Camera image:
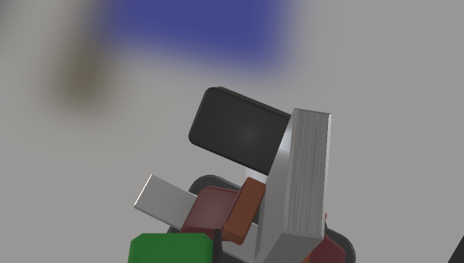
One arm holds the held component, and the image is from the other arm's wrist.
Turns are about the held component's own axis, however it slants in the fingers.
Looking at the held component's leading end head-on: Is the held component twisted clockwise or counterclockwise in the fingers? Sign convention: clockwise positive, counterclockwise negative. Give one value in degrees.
-17

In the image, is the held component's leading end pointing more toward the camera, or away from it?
toward
